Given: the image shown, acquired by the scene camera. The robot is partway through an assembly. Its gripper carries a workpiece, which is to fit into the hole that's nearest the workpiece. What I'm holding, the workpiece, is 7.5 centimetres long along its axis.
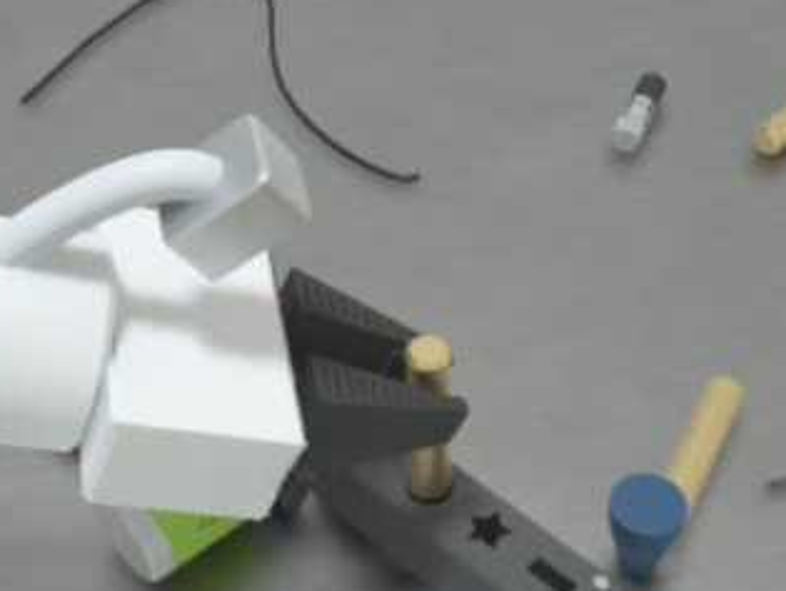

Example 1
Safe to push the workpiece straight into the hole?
Yes. It's lined up and straight, so push it straight in.

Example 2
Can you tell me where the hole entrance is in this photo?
[429, 484]

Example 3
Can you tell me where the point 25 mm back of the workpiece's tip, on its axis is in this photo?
[428, 443]

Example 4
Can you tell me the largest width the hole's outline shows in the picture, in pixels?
44

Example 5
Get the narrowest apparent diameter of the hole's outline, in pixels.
35

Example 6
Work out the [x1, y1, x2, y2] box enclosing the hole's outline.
[407, 467, 450, 502]

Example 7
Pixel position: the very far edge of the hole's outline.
[428, 467]

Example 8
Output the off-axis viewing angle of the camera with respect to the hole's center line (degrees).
36

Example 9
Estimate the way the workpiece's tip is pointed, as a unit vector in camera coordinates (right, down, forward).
[0.06, 0.66, 0.75]

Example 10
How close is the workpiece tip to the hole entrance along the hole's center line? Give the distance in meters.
0.0002 m

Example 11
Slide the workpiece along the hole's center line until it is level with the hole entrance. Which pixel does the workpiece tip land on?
[428, 485]

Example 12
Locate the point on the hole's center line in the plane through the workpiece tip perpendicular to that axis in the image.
[429, 484]

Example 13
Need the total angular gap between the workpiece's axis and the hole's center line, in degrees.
0
